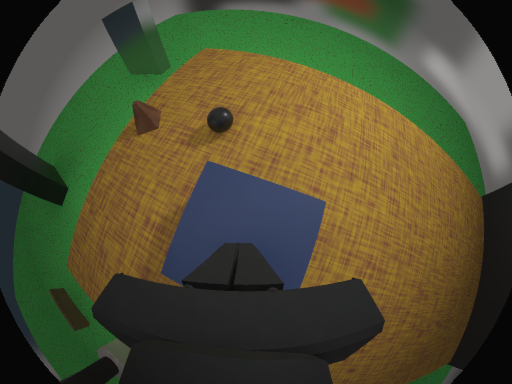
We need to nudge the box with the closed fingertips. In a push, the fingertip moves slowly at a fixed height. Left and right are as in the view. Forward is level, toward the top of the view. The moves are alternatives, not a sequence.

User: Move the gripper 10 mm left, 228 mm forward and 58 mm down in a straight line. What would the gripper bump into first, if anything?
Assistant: Nothing

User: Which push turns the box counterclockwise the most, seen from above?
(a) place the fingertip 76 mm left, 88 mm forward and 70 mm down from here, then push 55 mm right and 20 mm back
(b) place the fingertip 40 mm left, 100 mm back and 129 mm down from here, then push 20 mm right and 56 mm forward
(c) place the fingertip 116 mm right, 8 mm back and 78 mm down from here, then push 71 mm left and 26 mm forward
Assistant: (c)

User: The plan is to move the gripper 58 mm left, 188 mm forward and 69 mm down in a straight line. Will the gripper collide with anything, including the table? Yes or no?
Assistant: No
